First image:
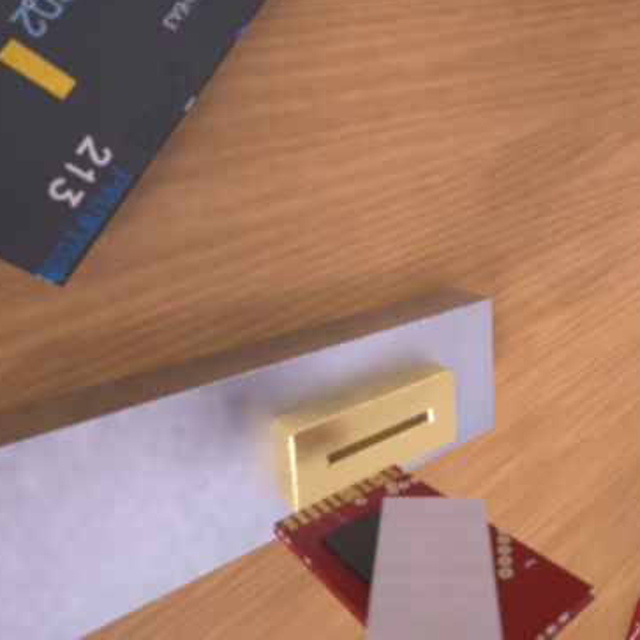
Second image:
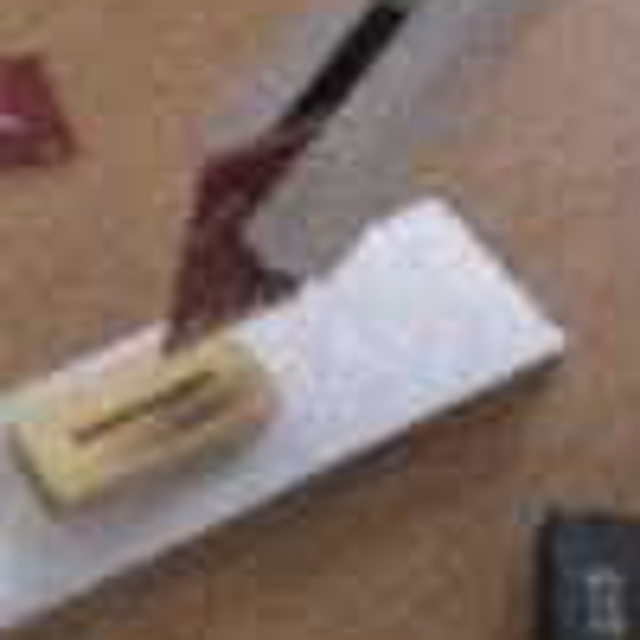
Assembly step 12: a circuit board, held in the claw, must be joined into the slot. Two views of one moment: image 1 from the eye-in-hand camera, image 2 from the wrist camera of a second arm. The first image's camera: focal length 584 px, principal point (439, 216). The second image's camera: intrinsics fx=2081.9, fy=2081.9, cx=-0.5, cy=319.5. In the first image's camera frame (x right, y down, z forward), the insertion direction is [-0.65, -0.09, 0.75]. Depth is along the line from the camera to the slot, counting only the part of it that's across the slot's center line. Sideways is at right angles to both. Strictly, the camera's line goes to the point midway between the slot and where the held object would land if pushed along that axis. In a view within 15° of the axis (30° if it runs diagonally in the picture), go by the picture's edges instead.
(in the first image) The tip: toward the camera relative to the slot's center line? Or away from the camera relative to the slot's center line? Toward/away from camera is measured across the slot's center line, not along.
Toward
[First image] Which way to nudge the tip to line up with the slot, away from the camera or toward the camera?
Away
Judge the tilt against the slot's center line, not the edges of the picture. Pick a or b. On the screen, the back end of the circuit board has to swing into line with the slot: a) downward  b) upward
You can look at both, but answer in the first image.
a
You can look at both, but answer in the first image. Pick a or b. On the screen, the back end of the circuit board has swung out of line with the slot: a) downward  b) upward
b
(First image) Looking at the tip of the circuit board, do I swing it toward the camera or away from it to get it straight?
Toward
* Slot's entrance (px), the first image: (383, 436)
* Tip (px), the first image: (338, 495)
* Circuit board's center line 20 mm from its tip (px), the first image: (409, 551)
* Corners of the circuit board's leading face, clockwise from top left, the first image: (272, 523), (393, 463), (394, 471), (273, 532)
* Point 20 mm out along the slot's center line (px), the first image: (450, 480)
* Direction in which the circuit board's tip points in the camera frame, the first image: [-0.65, -0.04, 0.76]
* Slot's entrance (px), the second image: (144, 404)
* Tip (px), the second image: (231, 323)
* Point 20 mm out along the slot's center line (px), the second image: (157, 322)
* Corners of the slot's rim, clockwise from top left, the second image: (69, 433), (209, 366), (217, 376), (77, 443)
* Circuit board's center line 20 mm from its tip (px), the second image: (253, 242)
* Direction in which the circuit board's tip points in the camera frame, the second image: [-0.06, 0.57, 0.82]
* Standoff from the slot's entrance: 8.0 mm
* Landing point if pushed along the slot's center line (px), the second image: (224, 355)
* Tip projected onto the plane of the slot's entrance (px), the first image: (315, 475)
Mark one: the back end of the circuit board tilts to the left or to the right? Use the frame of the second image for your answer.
right
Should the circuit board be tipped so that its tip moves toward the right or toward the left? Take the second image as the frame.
Its tip should move toward the right.
